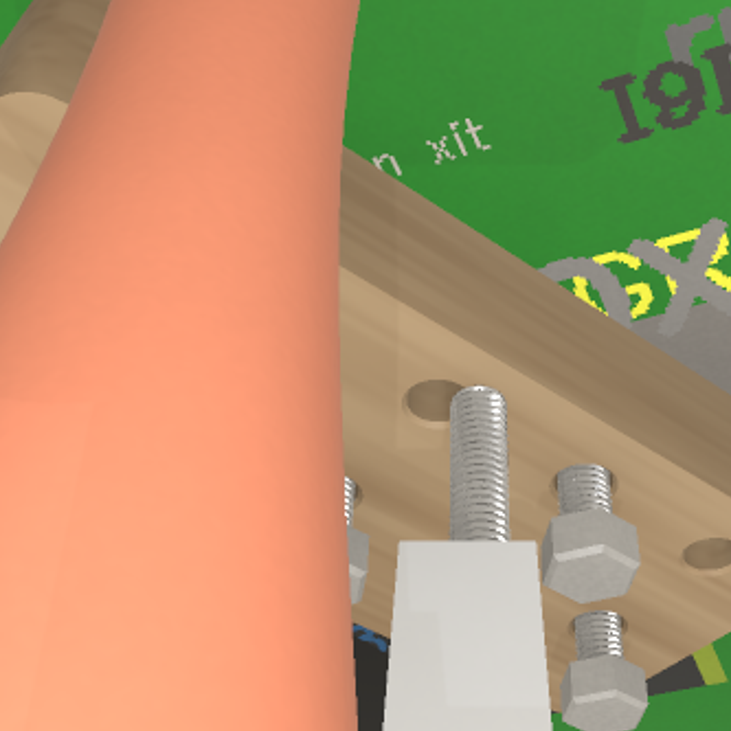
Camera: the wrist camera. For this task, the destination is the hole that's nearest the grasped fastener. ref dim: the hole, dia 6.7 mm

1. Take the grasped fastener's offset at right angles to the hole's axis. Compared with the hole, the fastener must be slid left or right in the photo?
Left
